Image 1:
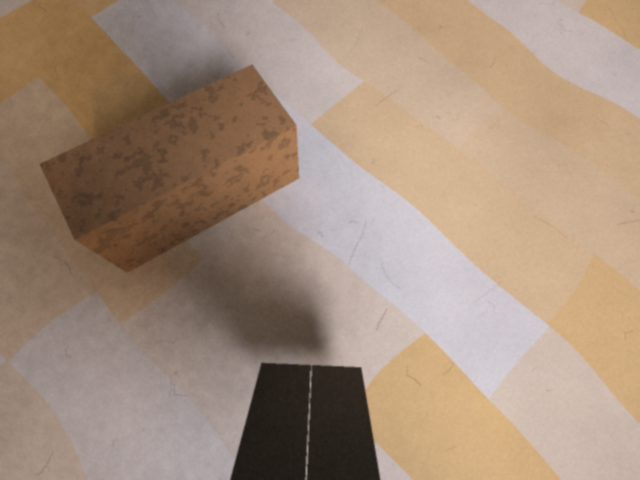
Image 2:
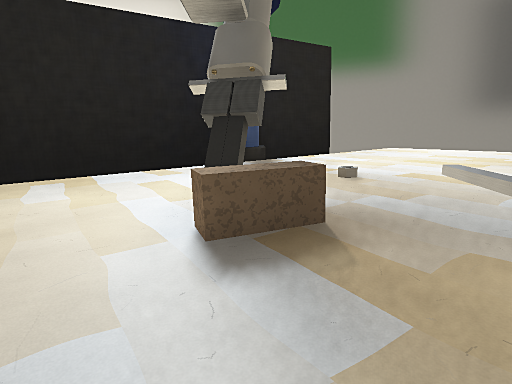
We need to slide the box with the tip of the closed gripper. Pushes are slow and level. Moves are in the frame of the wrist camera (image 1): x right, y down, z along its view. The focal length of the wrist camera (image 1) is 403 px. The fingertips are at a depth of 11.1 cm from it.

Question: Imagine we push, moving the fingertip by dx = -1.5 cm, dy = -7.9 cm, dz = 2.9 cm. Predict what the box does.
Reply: It slides, and turns counterclockwise by about 35° (seen from above).

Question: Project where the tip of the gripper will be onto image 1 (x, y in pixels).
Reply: [268, 125]

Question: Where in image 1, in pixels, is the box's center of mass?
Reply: [187, 172]

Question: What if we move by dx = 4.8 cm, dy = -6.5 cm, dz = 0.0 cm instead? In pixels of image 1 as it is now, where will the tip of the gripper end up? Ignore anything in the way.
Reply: [485, 148]
